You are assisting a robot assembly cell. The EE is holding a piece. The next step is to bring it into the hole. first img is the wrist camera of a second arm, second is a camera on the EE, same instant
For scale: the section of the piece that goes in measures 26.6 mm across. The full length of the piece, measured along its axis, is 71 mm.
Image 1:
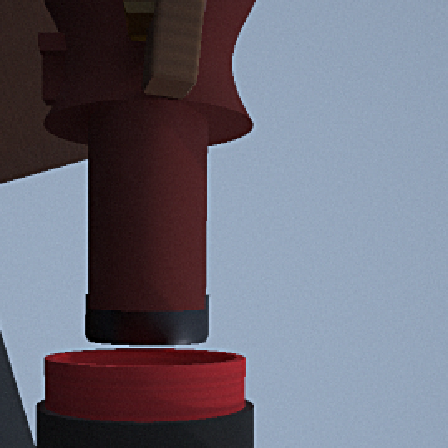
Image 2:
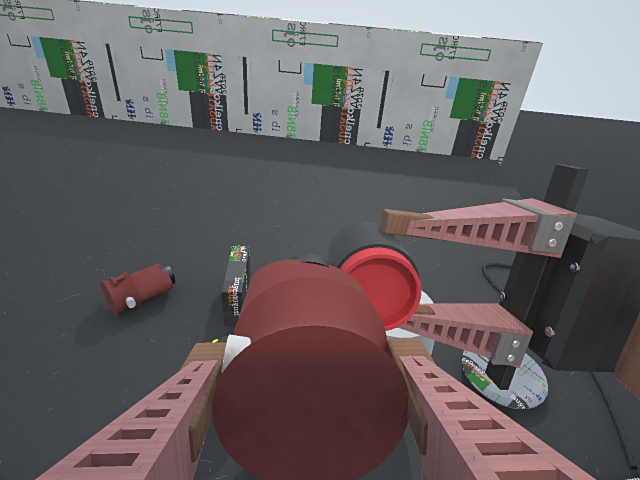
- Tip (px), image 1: (146, 341)
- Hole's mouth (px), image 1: (144, 356)
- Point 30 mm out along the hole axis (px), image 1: (144, 179)
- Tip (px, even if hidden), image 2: (308, 284)
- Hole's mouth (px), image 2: (379, 294)
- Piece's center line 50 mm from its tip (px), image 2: (310, 359)
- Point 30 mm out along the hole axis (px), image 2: (394, 334)
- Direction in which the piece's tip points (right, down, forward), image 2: [-0.04, -0.30, 0.95]
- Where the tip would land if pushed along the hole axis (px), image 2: (308, 283)
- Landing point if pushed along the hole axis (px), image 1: (146, 344)

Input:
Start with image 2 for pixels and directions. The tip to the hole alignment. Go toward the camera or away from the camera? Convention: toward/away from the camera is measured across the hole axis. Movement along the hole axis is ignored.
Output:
Away

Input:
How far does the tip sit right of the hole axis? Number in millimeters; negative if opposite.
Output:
-26.6

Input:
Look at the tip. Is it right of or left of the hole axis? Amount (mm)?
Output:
Left, 26.6 mm

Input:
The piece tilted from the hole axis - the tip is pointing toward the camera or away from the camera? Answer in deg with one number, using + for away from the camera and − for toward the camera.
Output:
0
